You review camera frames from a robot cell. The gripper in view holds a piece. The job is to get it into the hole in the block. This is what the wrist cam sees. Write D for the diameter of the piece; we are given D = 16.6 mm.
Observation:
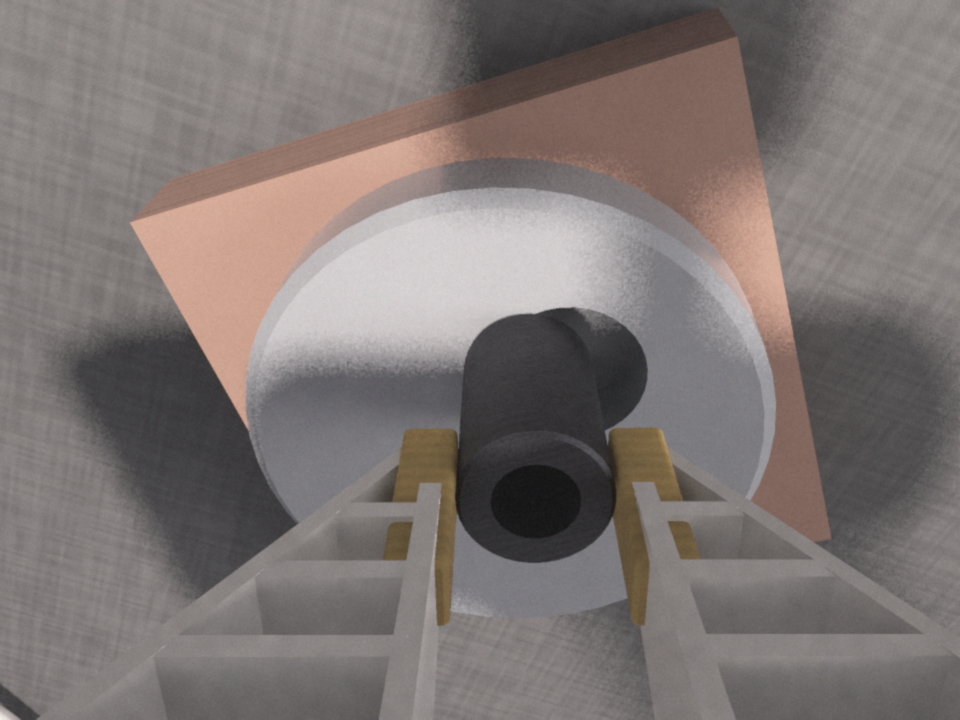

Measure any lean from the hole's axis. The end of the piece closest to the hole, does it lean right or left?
It leans left.

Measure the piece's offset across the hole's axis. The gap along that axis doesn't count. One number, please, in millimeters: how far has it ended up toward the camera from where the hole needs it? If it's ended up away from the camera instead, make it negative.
+1 mm

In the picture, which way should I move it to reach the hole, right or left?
right

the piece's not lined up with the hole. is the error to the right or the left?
to the left

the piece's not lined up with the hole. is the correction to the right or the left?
to the right

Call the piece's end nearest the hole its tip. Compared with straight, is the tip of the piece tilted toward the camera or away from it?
The tip is tilted 5° away from the camera.
